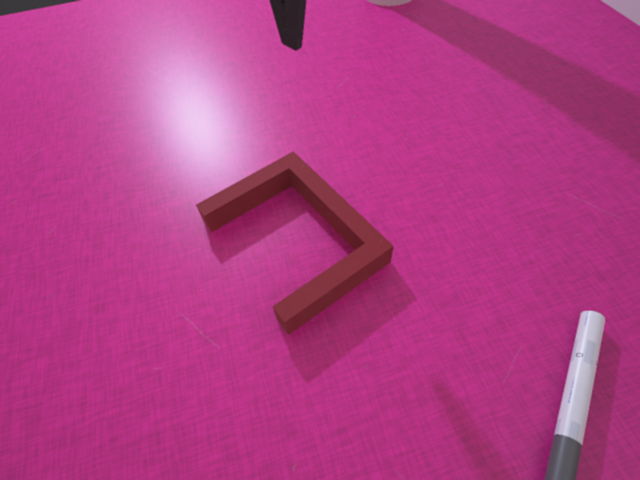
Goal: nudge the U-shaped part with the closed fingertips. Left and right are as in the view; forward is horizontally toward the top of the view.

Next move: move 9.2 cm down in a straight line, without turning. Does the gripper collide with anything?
No
